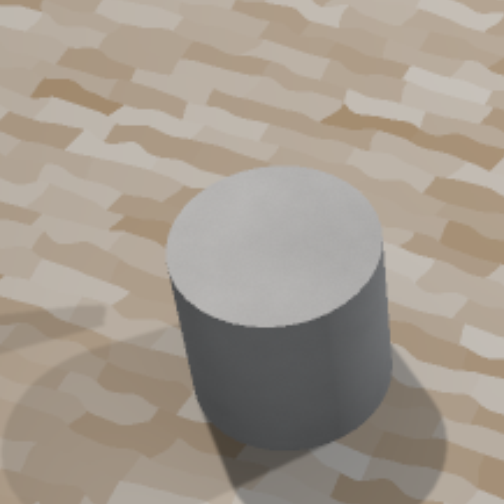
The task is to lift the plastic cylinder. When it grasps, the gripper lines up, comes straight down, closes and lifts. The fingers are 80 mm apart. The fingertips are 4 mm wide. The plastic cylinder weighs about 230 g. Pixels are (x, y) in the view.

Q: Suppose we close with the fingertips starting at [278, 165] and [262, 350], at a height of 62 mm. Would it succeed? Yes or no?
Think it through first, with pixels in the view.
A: Way in: clear.
The fingers overlap it by 5 mm from their tips.
Width at the pads: 69 mm
Once gripped, the pads press on it head-on.
Weight: about 230 g
Center of mass: [284, 309], 2 mm horizontally from the middle of where it's gripped
The pads can hold that.
Answer: Yes
